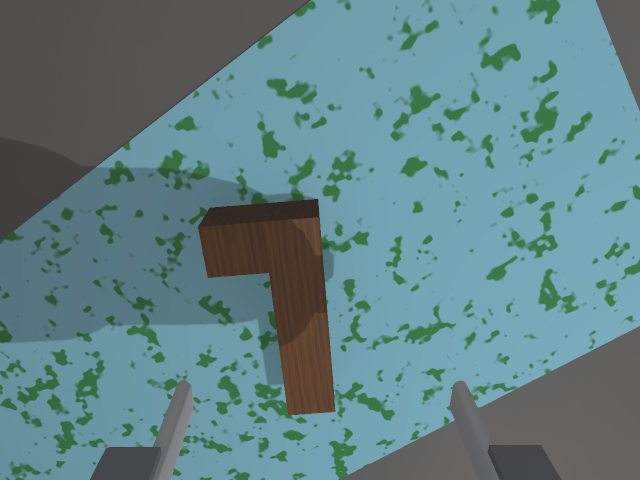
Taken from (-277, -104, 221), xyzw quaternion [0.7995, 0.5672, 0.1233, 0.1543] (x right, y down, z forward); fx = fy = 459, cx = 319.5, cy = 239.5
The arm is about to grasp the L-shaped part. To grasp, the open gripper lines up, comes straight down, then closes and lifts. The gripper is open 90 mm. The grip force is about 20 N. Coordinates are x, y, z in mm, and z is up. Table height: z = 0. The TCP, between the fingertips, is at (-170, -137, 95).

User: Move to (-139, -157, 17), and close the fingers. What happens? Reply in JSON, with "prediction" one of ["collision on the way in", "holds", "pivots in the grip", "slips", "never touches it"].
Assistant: {"prediction": "holds"}

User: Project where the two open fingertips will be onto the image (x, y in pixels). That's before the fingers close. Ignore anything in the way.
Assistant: (218, 346) and (386, 346)

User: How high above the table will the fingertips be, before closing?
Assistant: 17 mm
